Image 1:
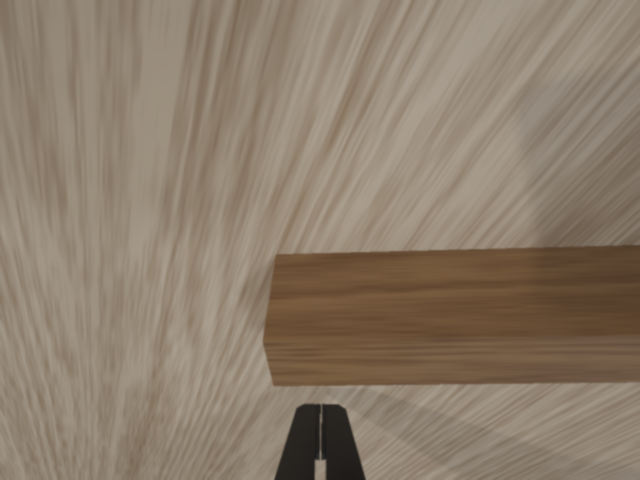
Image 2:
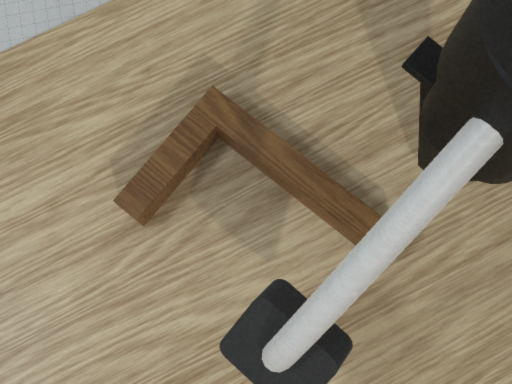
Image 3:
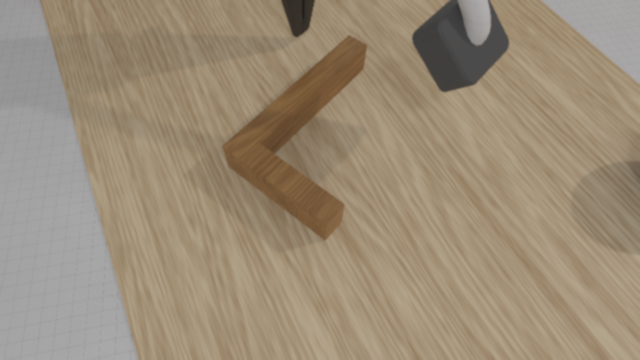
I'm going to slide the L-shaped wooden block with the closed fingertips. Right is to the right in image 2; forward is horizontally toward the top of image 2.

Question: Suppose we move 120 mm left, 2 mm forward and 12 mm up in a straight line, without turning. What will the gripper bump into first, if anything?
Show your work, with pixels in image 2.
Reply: Path of the gripper's tip: [430, 172] to [222, 164]
Height above the table: 9 mm to 22 mm
After 64 mm, a finger hits the L-shaped wooden block at [332, 178].
Answer: The L-shaped wooden block
